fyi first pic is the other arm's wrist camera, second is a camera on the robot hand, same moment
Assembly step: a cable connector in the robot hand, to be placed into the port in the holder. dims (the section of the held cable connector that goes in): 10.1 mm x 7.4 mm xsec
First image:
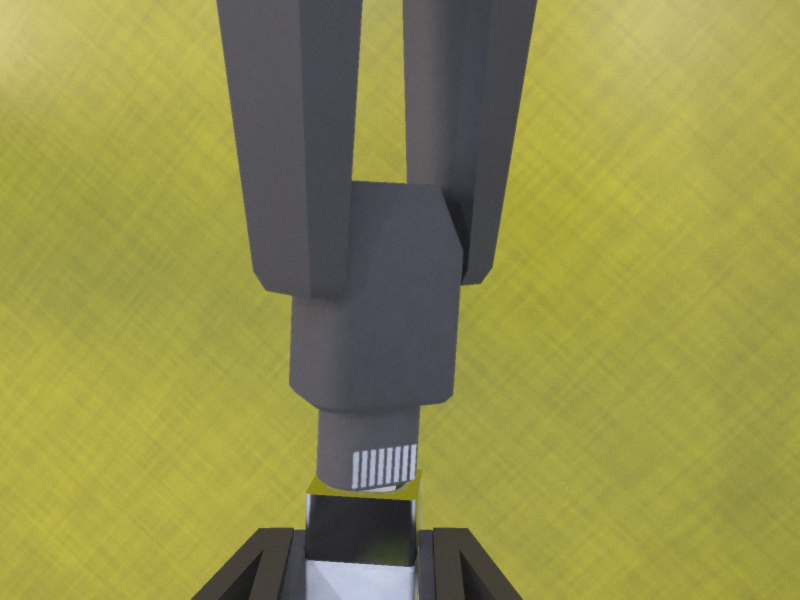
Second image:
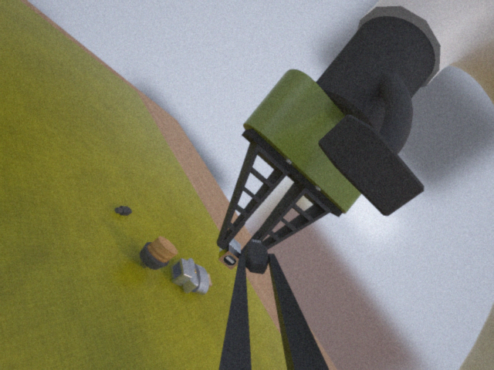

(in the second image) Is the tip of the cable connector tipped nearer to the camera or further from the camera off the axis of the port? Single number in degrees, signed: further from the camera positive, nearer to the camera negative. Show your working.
If it were straight, the cable connector would be seen about 34° from end-on
It's seen about 32° from end-on
Its back end leans 34 - 32 = 2° nearer to the camera, so its tip points further from the camera
Answer: 2
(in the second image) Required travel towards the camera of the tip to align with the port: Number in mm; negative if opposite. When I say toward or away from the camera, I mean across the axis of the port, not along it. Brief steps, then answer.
The second image: tip at (255, 243), port at (229, 260)
The first image: tip at (366, 474), port at (366, 480)
Let g be the gap along the axis, d the offset away from the second image's camera, and s the offset to the right in the second image
s ≈ 19.6 mm
In the second image it looks -11.9 mm out along the axis: 0.61 g + 0.79 d - 0.06 s = -11.9
In the first image it looks 0.6 mm out along the axis: 0.94 g + 0.27 d - 0.23 s = 0.6
Solving: g = 12.0 mm, d = -22.8 mm
Answer: -22.8
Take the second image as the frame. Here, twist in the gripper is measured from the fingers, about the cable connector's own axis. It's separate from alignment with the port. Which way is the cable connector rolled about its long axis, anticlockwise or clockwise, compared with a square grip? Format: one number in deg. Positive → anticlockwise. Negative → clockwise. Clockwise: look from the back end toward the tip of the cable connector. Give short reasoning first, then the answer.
Across its tip, its midline runs from (248, 242) to (261, 245)
Square in the fingers, that would run from (248, 244) to (261, 243)
So it's rolled about 15° clockwise
Answer: -15
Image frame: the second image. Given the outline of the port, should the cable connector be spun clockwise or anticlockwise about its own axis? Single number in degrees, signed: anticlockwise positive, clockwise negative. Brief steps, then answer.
Across its tip, its midline runs from (248, 242) to (261, 245)
Matched to the port, that would run from (250, 239) to (259, 248)
So it's rolled about 34° anticlockwise
Answer: -34
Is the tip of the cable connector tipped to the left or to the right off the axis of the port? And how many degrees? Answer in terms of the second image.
0°
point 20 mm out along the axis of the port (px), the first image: (369, 339)
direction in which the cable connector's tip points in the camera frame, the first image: [-0.06, 0.99, 0.15]
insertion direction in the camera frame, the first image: [-0.02, 0.99, 0.12]
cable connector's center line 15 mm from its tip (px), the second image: (256, 255)
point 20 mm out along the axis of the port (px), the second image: (229, 278)
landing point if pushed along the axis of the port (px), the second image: (253, 235)
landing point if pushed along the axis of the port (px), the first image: (364, 587)
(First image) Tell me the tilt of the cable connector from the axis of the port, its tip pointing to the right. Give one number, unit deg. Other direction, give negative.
-2
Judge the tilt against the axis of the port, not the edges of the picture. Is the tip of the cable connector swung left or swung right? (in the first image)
It's swung left.
